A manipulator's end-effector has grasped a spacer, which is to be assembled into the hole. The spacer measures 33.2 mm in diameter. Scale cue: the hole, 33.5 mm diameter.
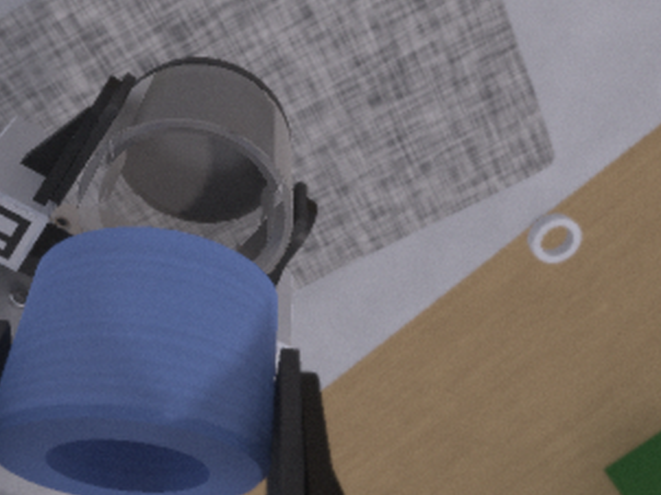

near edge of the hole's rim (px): [204, 140]
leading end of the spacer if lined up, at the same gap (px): [157, 341]
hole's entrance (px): [185, 218]
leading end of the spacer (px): [159, 298]

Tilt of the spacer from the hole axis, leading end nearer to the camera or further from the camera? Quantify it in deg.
nearer, 20 deg

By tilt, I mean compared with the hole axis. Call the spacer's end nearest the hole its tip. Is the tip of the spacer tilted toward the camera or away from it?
toward
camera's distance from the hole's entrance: 12.6 cm
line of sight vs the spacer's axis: 60 deg

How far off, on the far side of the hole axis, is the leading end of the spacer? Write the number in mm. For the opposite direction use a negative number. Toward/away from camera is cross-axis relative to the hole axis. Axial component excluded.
-7.9

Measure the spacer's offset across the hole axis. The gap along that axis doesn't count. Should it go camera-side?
No.
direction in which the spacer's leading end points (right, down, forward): [0.05, -0.78, 0.63]
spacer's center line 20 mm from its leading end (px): [133, 443]
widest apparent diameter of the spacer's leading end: 243 px
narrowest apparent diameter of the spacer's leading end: 123 px
